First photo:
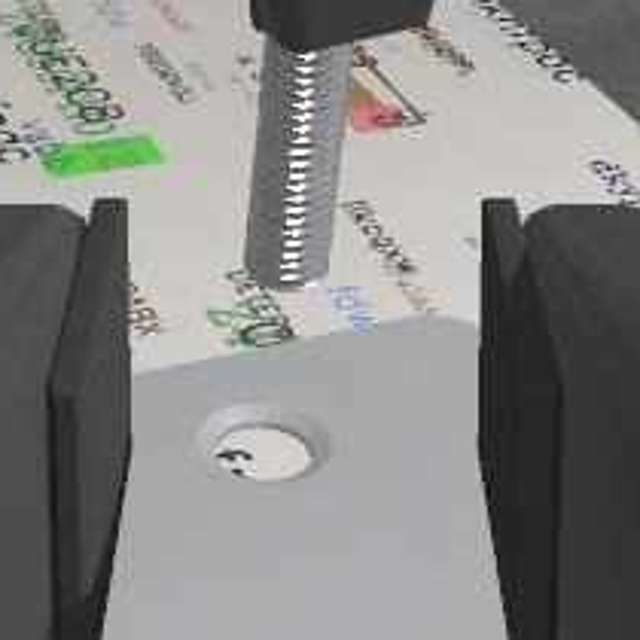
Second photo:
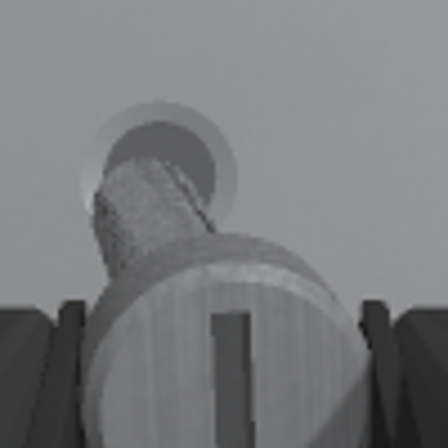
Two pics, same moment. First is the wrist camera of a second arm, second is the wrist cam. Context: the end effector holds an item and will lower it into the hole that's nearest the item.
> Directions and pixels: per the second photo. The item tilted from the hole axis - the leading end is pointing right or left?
left

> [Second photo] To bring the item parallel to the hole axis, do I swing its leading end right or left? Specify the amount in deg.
right, 8 degrees

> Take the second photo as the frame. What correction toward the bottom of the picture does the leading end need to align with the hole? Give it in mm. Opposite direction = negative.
1.0

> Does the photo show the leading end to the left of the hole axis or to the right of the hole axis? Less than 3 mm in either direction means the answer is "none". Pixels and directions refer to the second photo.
none

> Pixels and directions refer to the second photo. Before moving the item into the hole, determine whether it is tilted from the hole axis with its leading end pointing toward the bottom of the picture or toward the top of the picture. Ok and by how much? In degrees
up, 3 degrees
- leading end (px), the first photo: (285, 266)
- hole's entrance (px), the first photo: (263, 442)
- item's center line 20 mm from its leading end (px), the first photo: (304, 89)
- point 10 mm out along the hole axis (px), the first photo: (271, 352)
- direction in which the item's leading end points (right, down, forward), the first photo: [-0.08, 0.84, 0.53]
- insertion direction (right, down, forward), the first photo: [-0.07, 0.92, 0.39]
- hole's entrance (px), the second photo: (159, 179)
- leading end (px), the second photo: (144, 209)
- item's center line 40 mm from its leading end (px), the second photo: (223, 387)
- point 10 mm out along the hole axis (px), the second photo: (155, 201)
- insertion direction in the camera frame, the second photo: [0.00, -0.12, 0.99]
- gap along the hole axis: 18.8 mm
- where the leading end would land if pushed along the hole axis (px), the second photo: (153, 167)
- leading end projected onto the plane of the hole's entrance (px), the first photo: (271, 437)

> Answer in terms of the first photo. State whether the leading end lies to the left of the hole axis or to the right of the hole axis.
right

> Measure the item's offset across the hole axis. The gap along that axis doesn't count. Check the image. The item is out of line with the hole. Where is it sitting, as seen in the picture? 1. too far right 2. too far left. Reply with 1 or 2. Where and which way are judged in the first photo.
1
